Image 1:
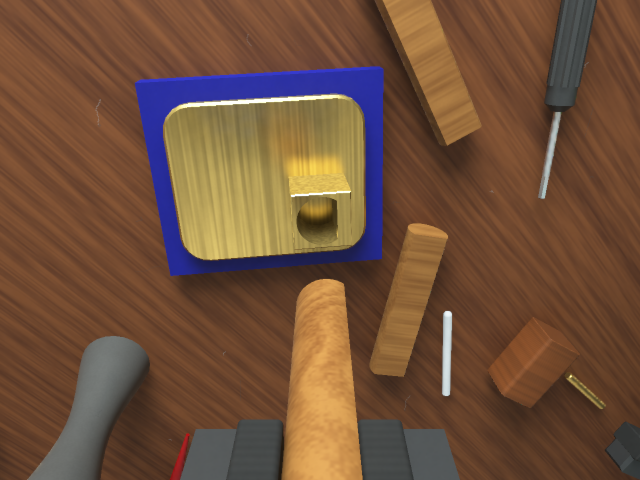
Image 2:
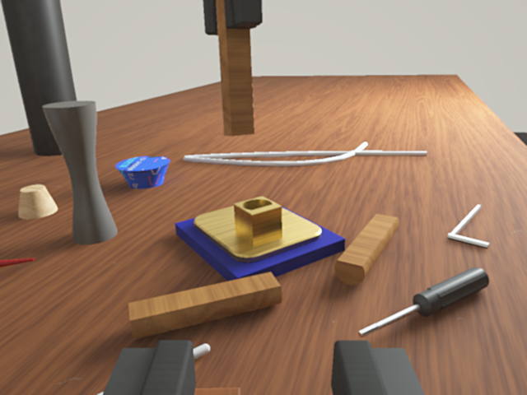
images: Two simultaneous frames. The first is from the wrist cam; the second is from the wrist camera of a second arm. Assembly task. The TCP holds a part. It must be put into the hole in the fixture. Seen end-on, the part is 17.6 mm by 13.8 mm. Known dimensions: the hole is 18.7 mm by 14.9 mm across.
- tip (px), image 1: (326, 306)
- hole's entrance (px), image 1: (322, 221)
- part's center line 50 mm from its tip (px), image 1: (329, 425)
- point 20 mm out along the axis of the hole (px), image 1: (327, 244)
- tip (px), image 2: (239, 134)
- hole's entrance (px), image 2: (257, 204)
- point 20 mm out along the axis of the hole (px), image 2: (256, 173)
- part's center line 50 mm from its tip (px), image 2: (234, 41)
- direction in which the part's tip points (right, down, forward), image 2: [0.04, 0.97, 0.26]
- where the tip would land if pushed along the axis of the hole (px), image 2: (243, 206)
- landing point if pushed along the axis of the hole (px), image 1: (314, 242)
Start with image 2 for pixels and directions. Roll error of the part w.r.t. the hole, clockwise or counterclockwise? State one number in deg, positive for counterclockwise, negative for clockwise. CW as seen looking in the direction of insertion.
-3
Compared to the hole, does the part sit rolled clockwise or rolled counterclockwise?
clockwise
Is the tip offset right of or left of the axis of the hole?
left
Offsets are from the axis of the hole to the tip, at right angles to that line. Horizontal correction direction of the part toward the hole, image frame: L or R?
R
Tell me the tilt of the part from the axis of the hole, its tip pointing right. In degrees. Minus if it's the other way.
0
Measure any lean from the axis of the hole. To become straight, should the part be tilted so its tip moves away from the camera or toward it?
It should be tilted so its tip moves away from the camera.
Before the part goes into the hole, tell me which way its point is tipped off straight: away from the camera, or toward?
Toward
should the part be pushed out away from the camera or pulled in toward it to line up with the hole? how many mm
pushed out away from the camera, 1 mm
